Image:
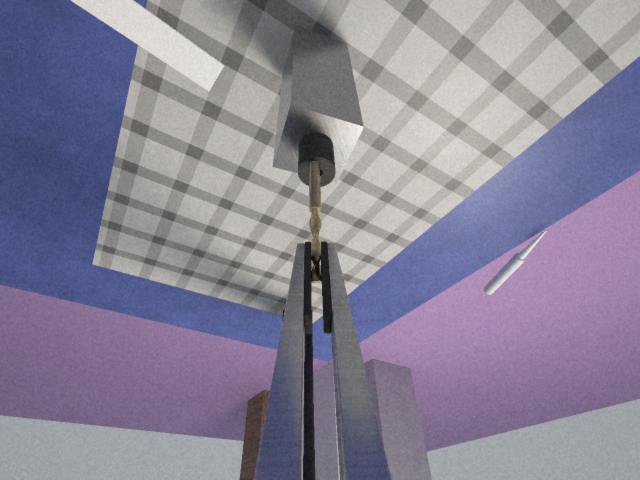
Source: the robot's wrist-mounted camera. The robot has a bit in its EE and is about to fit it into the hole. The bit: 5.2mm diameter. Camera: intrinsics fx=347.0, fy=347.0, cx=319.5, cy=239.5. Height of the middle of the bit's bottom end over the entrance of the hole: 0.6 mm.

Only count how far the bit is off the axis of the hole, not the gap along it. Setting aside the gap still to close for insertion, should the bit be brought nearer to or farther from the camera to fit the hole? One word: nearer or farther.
farther

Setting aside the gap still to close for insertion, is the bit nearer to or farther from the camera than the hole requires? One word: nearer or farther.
nearer

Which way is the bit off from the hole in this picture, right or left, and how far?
Left, 1 mm

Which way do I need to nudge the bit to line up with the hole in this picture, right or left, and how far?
Right, 1 mm

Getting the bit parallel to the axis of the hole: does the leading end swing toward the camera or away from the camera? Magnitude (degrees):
11 deg away

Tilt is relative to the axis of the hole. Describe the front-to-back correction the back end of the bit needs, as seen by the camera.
Leaning toward the camera

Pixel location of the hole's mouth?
[316, 172]

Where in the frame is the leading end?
[314, 163]

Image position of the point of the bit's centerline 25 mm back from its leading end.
[315, 206]

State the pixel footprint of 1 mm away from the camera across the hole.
1.6

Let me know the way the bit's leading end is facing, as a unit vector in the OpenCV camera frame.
[-0.02, -0.87, 0.50]

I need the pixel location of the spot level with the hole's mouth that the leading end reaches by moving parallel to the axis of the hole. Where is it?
[314, 163]

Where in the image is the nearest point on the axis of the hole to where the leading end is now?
[316, 173]
